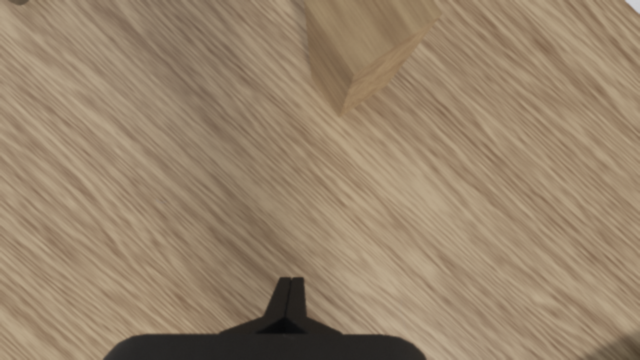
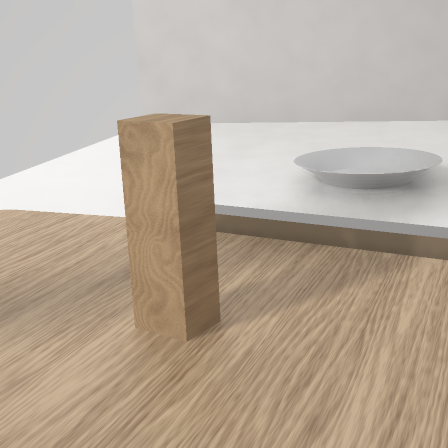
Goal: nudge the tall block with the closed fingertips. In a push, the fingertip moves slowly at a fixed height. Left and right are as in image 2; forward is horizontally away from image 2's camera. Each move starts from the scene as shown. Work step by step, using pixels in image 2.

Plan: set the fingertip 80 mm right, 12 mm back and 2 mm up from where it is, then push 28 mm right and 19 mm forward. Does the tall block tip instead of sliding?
Center of mass: (171, 225)
Path: (109, 144) to (173, 135)
The push is 99 mm up, and the edge of the base is 16 mm past the center of mass.
Tipping takes table friction over about 0.2, and most tables have more.
Answer: Yes.

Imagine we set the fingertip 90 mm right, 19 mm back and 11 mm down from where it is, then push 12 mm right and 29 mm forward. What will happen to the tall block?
Center of mass: (171, 225)
Path: (130, 174) to (163, 161)
The push is 87 mm up, and the edge of the base is 15 mm past the center of mass.
Tipping takes table friction over about 0.2, and most tables have more.
Answer: It starts to tip over.
